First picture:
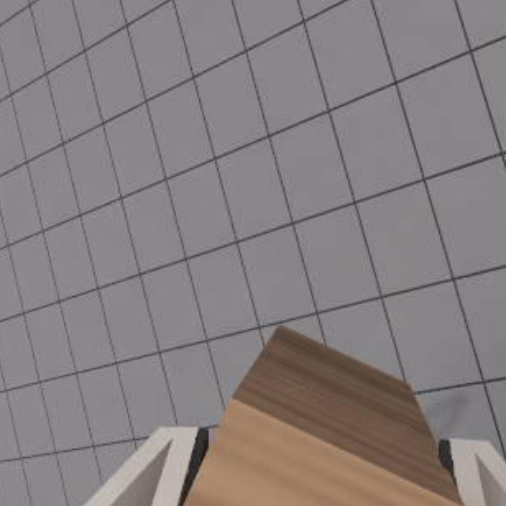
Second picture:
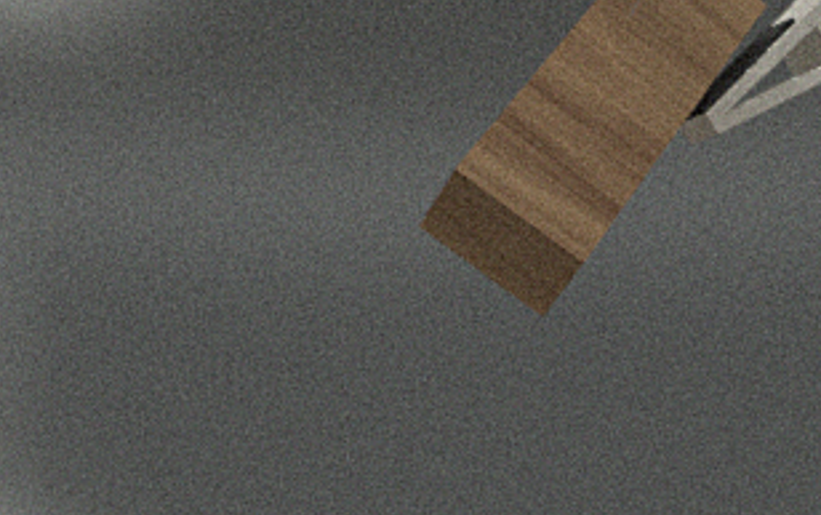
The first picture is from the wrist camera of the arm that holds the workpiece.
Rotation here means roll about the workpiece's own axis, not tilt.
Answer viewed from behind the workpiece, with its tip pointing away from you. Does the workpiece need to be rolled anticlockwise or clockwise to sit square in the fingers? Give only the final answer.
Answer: anticlockwise
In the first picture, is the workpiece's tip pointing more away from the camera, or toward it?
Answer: away
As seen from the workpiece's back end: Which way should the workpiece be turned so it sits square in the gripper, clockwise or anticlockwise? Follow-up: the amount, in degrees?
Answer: anticlockwise, 22°
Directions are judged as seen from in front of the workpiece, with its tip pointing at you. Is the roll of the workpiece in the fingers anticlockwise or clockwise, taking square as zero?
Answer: anticlockwise
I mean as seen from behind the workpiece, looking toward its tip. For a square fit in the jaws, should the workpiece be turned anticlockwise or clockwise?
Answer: anticlockwise
